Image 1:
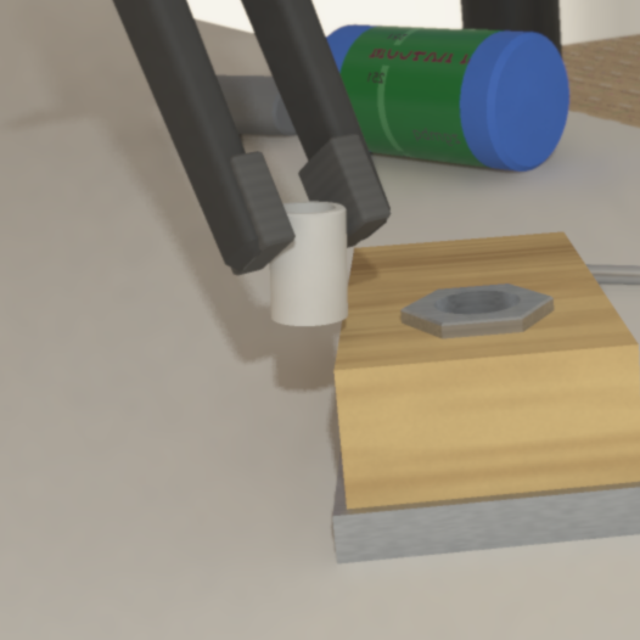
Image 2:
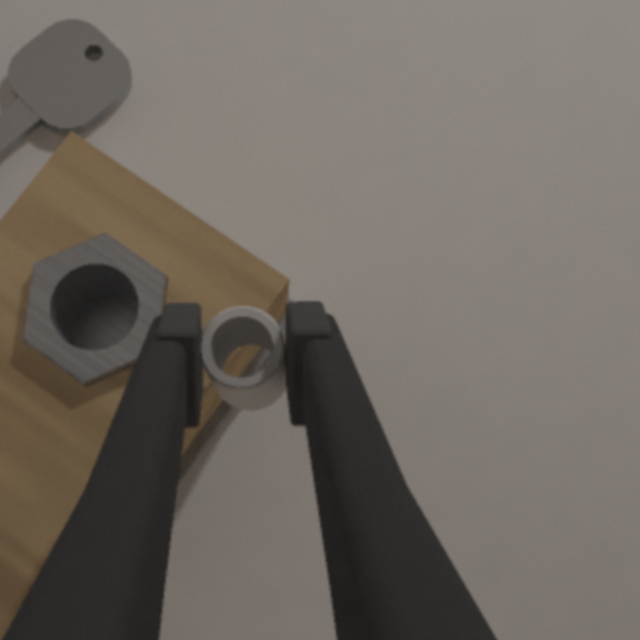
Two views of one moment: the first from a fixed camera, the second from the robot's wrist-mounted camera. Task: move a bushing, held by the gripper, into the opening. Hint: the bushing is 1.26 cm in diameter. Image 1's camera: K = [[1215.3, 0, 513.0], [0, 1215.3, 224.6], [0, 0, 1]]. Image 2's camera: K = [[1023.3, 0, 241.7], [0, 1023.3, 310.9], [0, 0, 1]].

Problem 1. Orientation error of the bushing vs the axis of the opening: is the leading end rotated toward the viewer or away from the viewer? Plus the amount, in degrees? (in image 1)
0 deg
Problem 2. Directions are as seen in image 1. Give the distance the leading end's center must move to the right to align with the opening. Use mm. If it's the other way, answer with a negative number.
28.4
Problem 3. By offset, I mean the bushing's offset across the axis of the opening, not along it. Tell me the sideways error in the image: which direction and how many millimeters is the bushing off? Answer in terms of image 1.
Left, 28.4 mm
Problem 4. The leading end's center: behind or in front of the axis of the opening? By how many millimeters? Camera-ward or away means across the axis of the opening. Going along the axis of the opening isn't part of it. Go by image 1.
In front, 5.3 mm
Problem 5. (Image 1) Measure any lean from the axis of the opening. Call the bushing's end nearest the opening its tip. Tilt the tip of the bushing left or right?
Right
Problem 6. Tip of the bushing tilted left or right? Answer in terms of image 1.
Left
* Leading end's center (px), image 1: (309, 315)
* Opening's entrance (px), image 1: (477, 302)
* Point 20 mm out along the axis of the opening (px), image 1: (469, 188)
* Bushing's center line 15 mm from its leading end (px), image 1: (307, 227)
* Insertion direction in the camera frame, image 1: [0.06, 0.98, 0.20]
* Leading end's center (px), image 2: (251, 372)
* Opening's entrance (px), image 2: (94, 306)
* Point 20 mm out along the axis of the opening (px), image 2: (72, 275)
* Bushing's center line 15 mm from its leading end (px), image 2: (243, 351)
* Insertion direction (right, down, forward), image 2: [0.03, 0.23, 0.97]
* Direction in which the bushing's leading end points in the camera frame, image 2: [0.08, 0.26, 0.96]
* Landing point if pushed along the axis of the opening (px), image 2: (251, 374)
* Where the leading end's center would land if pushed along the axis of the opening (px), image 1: (310, 325)
